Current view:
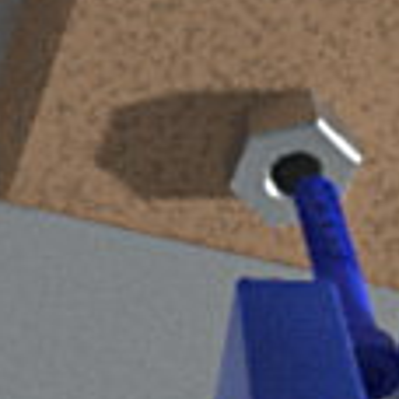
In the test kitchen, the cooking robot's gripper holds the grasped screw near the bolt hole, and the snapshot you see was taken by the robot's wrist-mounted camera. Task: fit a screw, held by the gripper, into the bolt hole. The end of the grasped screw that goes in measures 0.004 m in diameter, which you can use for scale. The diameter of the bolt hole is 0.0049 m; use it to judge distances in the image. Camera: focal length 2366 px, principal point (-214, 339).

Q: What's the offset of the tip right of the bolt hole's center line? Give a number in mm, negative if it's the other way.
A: 1.3
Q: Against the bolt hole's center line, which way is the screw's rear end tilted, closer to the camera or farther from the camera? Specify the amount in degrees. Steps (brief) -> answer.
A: If it were straight, the screw would be seen about 33° from end-on
It's seen about 33° from end-on
Its rear end leans 33 - 33 = 0°
Final answer: 0°
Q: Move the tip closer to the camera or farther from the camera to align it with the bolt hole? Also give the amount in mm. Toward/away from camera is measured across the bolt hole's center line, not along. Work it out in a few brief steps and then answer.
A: Tip at (314, 193), bolt hole at (295, 176)
Gap along the axis ≈ 7.4 mm
Pushed straight in, it lands at (303, 151)
Its miss has a component of 21.7 px closer to the camera
Scale that way ≈ 9.14 px/mm
Offset = 21.7 / 9.14 = 2.4 mm
Final answer: 2.4 mm farther
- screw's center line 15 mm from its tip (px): (340, 287)
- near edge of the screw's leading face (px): (310, 175)
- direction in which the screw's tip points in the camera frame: [0.04, -0.58, 0.82]
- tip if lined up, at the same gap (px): (306, 218)
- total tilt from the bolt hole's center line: 0°
